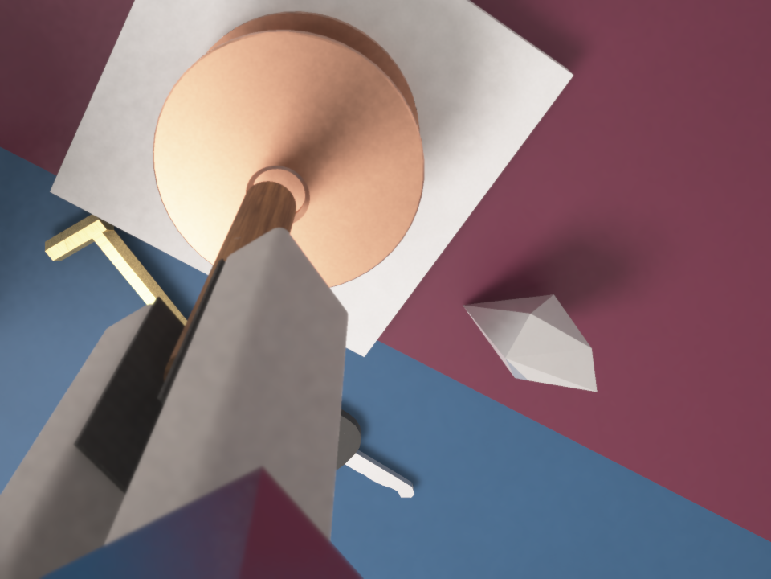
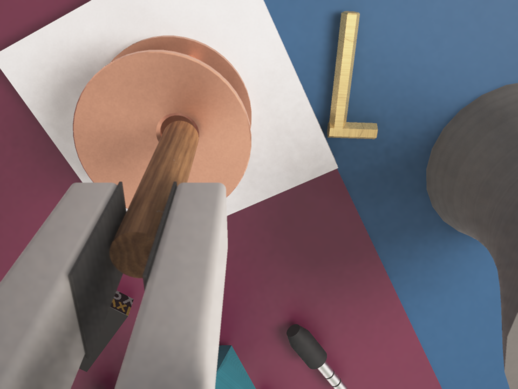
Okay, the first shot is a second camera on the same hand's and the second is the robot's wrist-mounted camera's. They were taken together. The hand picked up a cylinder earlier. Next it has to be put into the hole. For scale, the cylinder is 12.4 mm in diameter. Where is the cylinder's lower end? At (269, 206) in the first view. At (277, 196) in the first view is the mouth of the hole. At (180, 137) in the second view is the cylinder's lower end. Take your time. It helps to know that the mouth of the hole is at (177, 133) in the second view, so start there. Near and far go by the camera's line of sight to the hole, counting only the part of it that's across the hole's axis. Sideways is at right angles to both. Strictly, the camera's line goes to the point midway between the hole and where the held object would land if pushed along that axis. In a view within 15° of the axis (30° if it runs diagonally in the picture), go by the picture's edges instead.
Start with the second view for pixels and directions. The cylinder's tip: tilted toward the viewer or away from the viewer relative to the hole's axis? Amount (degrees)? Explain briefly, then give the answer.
Tip at (180, 137)
50 mm back along its center line: (154, 209)
If it were straight, that would be at (155, 207)
The difference has a component of 1.6 px away from the viewer
At about 3.34 px/mm, that's 1.6 / 3.34 = 0.5 mm
Its back end leans asin(0.5 / 50) = 1° that way, so its tip points toward the viewer
So: toward, 1 degree
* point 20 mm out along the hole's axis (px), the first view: (266, 230)
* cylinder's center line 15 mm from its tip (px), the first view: (260, 232)
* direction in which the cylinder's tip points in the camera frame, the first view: [0.00, -0.47, 0.88]
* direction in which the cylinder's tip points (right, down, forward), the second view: [0.00, -0.47, 0.88]
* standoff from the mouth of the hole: 4.0 mm
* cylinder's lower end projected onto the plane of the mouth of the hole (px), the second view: (182, 133)
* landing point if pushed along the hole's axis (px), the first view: (272, 199)
